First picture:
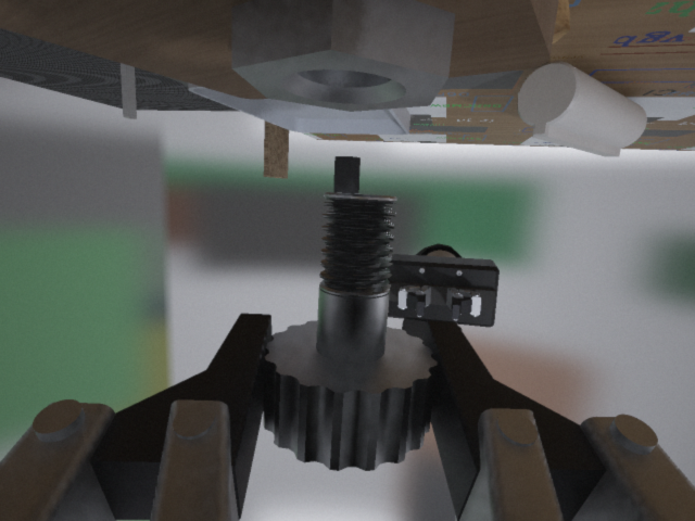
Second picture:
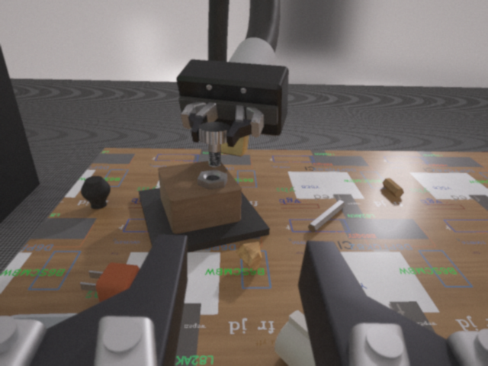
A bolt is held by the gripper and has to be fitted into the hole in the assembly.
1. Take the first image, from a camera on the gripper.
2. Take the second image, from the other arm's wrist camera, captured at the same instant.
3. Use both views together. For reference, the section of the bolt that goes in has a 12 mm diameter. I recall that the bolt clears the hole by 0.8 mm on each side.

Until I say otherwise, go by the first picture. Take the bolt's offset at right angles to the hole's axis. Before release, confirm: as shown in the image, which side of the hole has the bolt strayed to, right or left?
Right
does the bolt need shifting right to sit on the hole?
no
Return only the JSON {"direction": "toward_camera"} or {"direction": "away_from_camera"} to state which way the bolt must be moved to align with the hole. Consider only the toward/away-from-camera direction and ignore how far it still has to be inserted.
{"direction": "toward_camera"}
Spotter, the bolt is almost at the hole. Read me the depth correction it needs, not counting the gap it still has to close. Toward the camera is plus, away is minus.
+3 mm
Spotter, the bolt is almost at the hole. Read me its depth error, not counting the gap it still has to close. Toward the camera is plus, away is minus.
-3 mm
